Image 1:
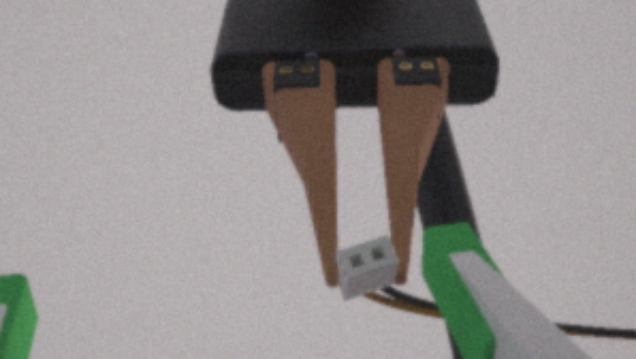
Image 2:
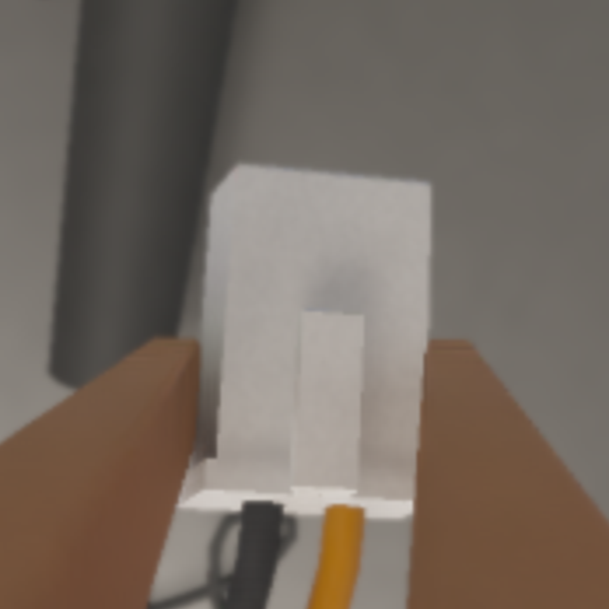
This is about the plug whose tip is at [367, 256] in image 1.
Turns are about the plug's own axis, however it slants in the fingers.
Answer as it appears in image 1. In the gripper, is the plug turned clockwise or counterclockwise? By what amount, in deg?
counterclockwise, 18°
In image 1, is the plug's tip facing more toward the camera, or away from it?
toward
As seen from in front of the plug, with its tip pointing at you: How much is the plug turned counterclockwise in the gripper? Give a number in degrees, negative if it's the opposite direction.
+18
